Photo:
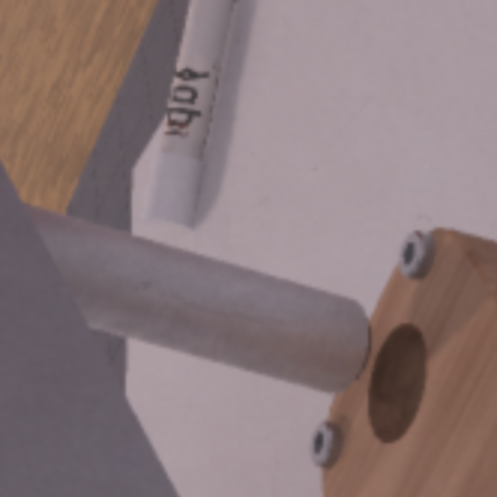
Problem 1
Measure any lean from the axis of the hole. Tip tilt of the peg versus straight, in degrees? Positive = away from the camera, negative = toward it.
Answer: +7.7°

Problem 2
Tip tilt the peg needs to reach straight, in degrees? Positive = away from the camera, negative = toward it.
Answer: -7.7°

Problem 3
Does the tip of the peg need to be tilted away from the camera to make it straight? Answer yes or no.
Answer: no

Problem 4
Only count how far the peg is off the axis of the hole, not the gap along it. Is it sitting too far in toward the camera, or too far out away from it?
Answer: Too far out away from it

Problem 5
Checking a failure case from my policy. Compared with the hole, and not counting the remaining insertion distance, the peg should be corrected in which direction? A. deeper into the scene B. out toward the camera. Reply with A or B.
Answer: B

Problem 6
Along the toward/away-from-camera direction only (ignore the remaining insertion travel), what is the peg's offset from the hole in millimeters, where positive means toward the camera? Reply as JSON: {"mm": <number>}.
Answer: {"mm": -3}

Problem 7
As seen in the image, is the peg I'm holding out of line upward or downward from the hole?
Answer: upward

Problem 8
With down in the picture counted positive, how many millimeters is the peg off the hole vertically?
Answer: -2 mm

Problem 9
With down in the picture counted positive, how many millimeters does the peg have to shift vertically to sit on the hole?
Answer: 2 mm
